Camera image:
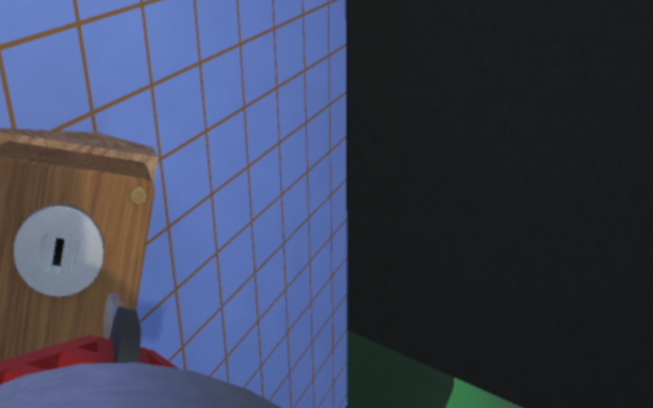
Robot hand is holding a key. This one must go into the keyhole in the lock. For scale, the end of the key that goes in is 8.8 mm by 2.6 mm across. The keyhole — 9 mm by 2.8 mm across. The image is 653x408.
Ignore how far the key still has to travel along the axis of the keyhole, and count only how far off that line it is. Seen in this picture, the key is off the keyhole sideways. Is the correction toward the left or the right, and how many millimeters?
Toward the left, 18 mm
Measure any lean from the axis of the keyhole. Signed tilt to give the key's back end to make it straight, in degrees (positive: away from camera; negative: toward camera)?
+6°
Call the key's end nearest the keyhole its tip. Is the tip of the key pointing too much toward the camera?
No
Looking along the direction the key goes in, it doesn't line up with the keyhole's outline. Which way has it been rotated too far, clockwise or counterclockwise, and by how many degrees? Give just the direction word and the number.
clockwise 5
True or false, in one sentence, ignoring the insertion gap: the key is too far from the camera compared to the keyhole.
True, it is too far from the camera.
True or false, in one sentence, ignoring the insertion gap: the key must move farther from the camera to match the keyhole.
False, it must not move farther from the camera.
